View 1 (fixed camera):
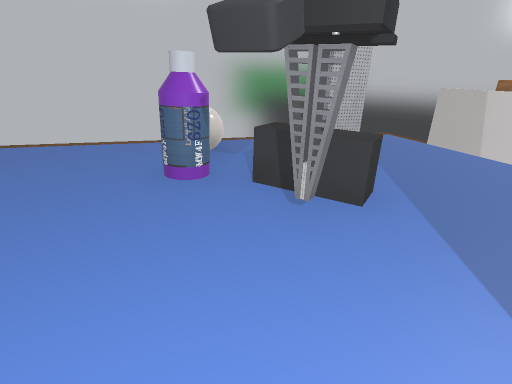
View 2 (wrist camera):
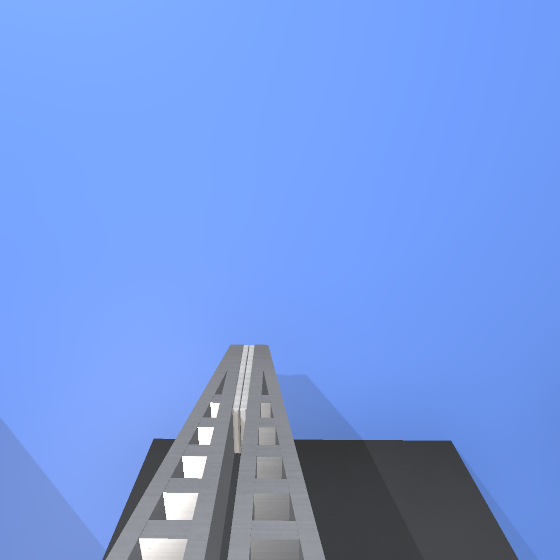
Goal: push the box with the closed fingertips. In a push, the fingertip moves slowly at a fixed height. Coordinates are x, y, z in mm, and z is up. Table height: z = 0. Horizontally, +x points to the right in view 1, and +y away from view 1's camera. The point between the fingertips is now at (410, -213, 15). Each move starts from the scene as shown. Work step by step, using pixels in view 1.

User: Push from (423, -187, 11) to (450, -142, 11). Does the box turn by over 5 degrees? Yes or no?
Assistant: Center of mass: (314, 159)
Path: (313, 191) to (330, 178)
Looking along the push, its line passes 18 mm right of the center of mass.
Pushing on the right turns it counterclockwise.
Answer: Yes

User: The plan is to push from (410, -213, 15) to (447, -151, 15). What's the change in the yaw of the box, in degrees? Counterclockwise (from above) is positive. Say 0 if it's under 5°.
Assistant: Center of mass: (314, 159)
Path: (304, 197) to (330, 177)
Looking along the push, its line passes 20 mm right of the center of mass.
Pushing on the right turns it counterclockwise.
Answer: 18

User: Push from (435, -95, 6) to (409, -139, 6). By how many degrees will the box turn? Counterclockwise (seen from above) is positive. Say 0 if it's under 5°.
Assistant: Center of mass: (314, 159)
Path: (309, 169) to (293, 179)
Looking along the push, its line passes 19 mm right of the center of mass.
Pushing on the right turns it counterclockwise.
Answer: 17

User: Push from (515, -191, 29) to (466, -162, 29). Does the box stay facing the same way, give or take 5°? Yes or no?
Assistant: Center of mass: (314, 159)
Path: (412, 179) to (351, 168)
The line of the push goes through the center of mass.
That leaves almost no lever to turn it.
Answer: Yes

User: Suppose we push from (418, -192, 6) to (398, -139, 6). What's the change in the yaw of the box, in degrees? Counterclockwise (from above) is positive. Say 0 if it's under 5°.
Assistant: Center of mass: (314, 159)
Path: (308, 198) to (283, 180)
Looking along the push, its line passes 29 mm left of the center of mass.
Pushing on the left turns it clockwise.
Answer: -13

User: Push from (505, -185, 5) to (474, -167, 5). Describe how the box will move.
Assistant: Center of mass: (314, 159)
Path: (394, 199) to (357, 191)
The line of the push goes through the center of mass.
That leaves almost no lever to turn it.
Answer: It slides along with almost no turn.
